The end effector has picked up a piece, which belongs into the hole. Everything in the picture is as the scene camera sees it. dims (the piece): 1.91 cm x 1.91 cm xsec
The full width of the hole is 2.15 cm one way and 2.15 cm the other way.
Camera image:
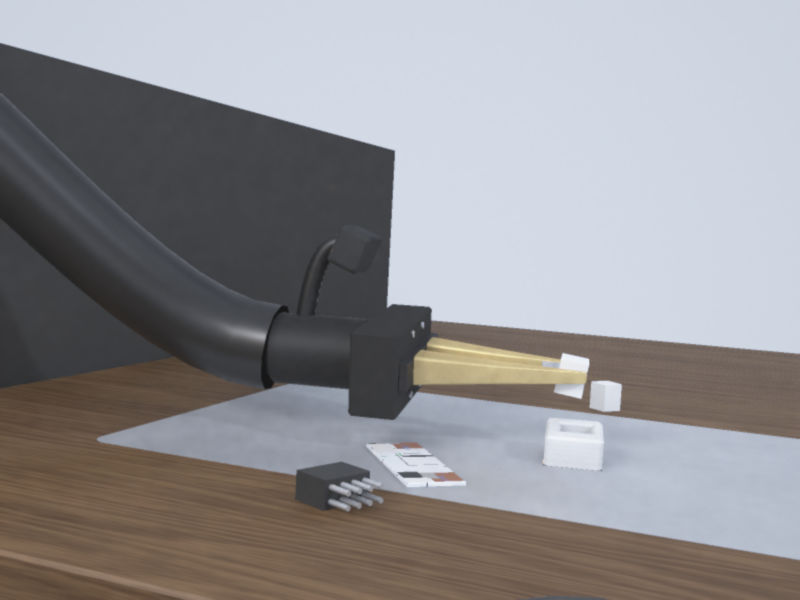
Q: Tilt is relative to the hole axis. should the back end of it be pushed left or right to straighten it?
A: left

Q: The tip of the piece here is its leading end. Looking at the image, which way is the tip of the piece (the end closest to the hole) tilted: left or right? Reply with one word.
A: left

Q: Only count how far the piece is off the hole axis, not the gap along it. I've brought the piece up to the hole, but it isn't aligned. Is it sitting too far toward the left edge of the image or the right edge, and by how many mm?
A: The left edge, 7.2 mm

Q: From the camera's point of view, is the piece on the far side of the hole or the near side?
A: The far side
